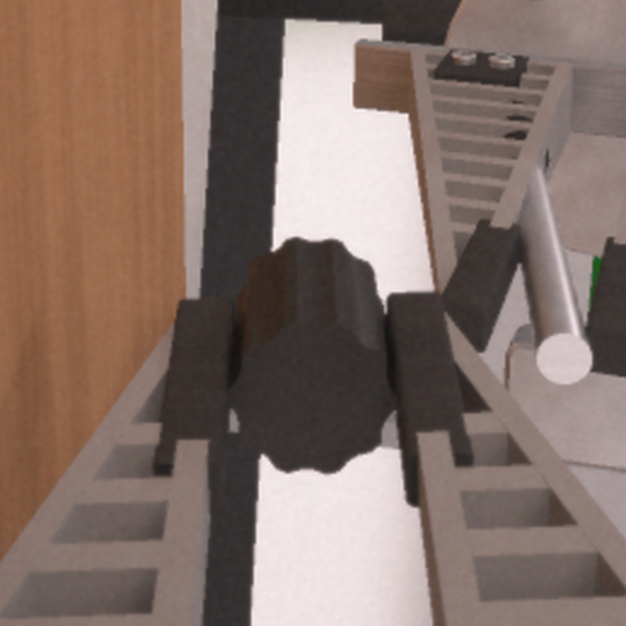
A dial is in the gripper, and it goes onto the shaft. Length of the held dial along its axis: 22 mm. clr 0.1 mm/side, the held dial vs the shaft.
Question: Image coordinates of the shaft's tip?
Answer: (564, 358)
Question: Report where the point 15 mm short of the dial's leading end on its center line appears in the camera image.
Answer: (311, 366)
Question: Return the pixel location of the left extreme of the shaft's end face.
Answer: (536, 358)
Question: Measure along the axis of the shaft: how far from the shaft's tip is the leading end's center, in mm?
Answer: 2.8 mm
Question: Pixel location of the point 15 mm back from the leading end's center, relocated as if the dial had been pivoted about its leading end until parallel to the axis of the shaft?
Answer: (298, 365)
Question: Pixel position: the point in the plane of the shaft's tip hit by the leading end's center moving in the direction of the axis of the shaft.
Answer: (312, 292)
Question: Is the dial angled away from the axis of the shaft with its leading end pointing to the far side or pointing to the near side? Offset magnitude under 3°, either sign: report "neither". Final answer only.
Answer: neither
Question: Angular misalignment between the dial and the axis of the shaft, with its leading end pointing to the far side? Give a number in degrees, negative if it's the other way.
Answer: 0
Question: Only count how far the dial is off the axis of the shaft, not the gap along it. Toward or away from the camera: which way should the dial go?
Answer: Away from the camera
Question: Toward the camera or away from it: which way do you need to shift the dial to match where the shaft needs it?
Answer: Away
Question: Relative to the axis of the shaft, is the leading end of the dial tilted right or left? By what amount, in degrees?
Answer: 6° left
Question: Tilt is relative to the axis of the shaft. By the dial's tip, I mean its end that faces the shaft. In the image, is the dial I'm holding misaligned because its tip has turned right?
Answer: No
